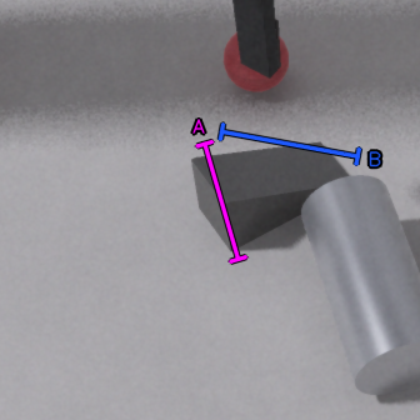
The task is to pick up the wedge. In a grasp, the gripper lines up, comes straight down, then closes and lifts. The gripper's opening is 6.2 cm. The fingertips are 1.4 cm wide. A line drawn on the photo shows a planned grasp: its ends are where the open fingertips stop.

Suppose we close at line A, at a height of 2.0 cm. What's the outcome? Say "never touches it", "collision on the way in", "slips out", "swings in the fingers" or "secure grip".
secure grip
